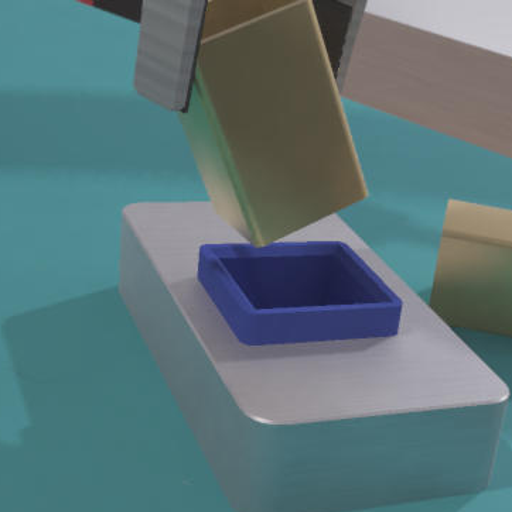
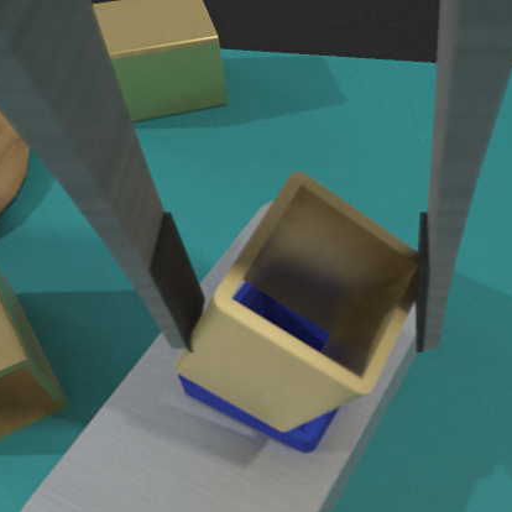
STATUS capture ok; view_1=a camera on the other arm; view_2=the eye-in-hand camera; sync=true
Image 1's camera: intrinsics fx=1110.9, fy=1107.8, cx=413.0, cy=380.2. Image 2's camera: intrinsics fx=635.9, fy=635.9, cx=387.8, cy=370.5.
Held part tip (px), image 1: [289, 202]
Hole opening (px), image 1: [299, 274]
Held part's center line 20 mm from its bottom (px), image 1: [263, 126]
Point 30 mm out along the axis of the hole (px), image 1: [313, 154]
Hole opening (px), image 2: [281, 350]
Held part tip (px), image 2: [262, 349]
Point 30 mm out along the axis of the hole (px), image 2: [273, 283]
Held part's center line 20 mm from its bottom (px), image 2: [286, 325]
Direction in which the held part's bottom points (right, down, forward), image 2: [-0.43, 0.22, 0.88]
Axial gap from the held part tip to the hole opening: 1.5 cm
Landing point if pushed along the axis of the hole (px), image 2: [266, 378]
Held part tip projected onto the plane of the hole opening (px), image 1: [283, 259]

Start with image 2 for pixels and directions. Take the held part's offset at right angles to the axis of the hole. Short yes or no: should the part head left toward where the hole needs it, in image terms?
No

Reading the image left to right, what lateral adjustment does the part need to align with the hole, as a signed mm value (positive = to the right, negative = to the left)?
+5 mm

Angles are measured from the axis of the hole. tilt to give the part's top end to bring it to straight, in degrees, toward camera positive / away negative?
-17°

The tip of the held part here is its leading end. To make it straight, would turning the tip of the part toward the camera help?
Yes

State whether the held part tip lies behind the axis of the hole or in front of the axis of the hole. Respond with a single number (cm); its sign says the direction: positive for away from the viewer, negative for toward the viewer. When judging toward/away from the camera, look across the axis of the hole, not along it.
-0.8

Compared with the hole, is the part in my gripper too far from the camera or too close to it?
It's too close to the camera.

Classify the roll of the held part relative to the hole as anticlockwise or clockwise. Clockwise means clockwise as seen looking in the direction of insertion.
Anticlockwise

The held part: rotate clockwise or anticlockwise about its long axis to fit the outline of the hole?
Clockwise

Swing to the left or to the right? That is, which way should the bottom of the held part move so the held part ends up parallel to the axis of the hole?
Right

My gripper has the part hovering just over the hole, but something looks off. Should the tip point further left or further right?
Further right.

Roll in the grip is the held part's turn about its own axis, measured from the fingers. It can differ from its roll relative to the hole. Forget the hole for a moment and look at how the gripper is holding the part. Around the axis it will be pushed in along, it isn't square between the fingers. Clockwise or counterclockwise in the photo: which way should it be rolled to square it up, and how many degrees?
counterclockwise, 26 degrees

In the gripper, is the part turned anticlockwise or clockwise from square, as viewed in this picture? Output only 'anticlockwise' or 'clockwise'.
clockwise

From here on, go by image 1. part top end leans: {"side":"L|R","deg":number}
{"side":"L","deg":23}

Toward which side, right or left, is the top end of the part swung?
left
